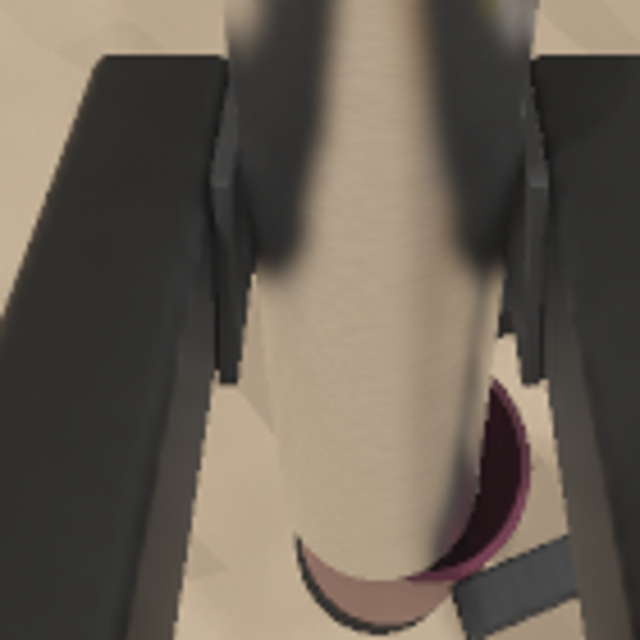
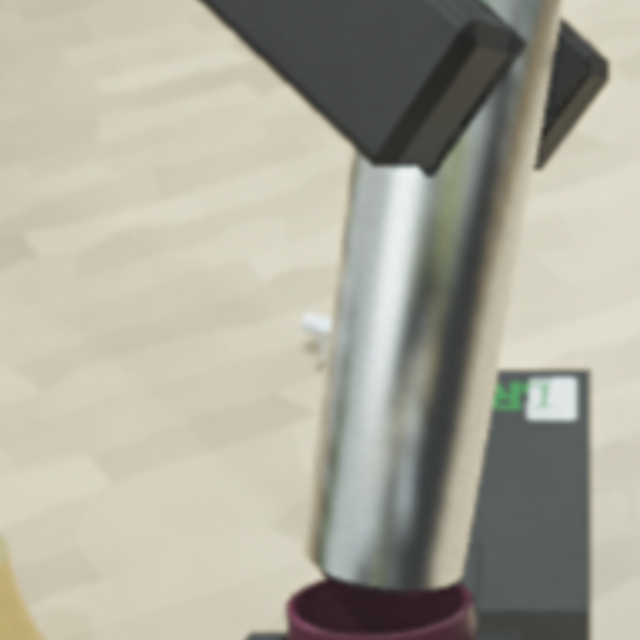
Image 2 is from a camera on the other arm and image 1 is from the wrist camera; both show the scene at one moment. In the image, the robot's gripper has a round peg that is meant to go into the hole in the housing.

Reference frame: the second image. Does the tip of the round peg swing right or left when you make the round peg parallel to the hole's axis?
Right
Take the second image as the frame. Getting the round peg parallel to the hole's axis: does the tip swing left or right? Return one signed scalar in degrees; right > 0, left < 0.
11.0
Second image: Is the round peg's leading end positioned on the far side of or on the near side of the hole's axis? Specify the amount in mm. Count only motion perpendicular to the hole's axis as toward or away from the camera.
Far side, 6 mm
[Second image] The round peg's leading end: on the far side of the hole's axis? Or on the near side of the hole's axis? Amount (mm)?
Far side, 6 mm
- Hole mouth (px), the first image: (424, 458)
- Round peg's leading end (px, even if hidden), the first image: (379, 477)
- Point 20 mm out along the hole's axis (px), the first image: (442, 427)
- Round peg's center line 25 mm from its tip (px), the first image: (379, 395)
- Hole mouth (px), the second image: (379, 601)
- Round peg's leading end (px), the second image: (380, 570)
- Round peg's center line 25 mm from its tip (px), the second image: (406, 402)
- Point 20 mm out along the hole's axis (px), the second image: (372, 464)
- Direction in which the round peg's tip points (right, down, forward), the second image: [-0.18, 0.92, 0.36]
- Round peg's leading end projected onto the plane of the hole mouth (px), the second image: (381, 585)
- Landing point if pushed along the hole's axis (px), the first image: (378, 480)
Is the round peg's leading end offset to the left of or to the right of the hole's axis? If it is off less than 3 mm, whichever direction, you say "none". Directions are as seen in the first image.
Left
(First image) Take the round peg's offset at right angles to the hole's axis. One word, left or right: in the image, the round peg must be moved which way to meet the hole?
right
